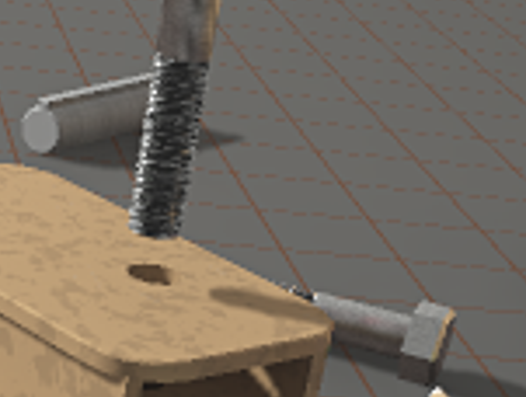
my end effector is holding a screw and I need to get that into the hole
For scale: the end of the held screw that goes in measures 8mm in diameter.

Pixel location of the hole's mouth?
(154, 274)

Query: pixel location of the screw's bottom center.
(154, 231)

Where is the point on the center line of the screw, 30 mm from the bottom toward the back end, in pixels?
(188, 23)

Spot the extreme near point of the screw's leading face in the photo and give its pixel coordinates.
(152, 239)

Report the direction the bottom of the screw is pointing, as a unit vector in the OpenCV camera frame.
[-0.11, 0.89, 0.43]

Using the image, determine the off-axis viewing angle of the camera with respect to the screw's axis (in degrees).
72°

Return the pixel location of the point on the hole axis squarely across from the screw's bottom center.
(162, 227)

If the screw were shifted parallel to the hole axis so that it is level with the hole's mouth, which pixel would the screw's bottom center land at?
(146, 278)

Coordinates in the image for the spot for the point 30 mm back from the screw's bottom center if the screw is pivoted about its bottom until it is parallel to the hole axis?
(189, 23)
